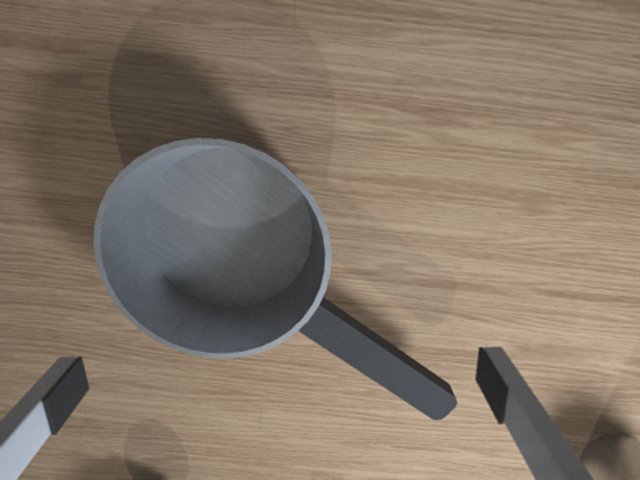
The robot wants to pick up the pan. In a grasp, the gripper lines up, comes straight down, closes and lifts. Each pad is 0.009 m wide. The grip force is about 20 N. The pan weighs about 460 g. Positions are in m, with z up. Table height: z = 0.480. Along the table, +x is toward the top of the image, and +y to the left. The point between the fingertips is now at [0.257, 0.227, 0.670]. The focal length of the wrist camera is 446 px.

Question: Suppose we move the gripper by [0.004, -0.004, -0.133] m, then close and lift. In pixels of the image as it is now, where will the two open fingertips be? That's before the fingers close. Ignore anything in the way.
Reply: [216, 208] and [398, 203]

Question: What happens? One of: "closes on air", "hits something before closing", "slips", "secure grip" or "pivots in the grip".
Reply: closes on air
